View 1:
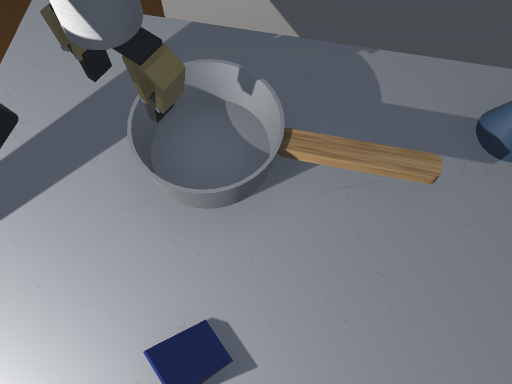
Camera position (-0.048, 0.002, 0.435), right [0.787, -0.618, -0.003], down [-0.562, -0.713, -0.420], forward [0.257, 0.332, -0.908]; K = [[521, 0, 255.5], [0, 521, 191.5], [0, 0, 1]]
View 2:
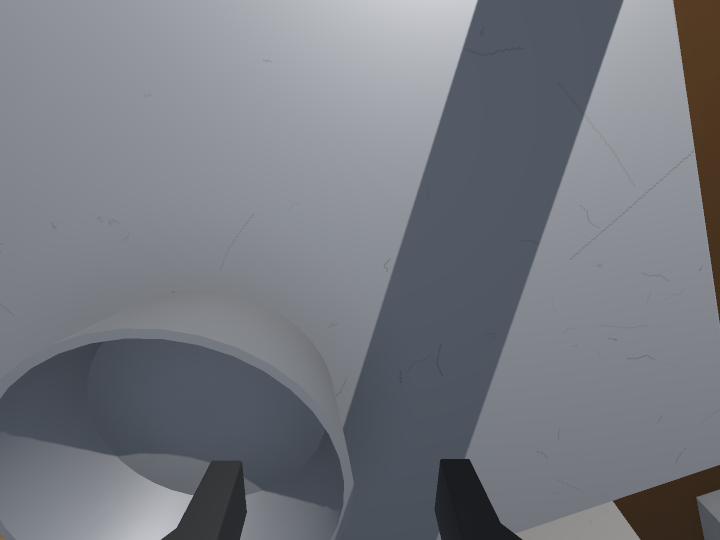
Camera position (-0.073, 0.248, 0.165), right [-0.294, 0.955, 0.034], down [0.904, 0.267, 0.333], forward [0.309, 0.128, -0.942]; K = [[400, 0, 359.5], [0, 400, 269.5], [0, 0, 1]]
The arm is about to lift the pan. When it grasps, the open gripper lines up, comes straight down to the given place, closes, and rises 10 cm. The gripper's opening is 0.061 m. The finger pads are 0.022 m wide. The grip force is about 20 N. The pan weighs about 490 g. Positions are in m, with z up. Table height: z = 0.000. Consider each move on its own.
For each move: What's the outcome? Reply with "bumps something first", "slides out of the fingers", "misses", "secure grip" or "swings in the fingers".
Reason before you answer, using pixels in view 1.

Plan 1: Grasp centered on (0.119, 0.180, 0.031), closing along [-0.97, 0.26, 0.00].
Open fingertips: (250, 146) and (312, 123)
Their height above the table: 0.031 m
Way in: clear.
The fingers overlap it by 0.020 m from their tips.
Width at the pads: 0.024 m
Once gripped, the pads press on it about 15° from head-on.
Weight: about 490 g
Center of mass: (220, 142), 0.056 m horizontally from the middle of where it's gripped
That's more twist than the pads can resist.
Answer: swings in the fingers

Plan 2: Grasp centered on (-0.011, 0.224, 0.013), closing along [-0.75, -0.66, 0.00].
Open fingertips: (127, 221) and (146, 160)
Their height above the table: 0.013 m
Way in: a finger hits the pan at (128, 128).
Answer: bumps something first
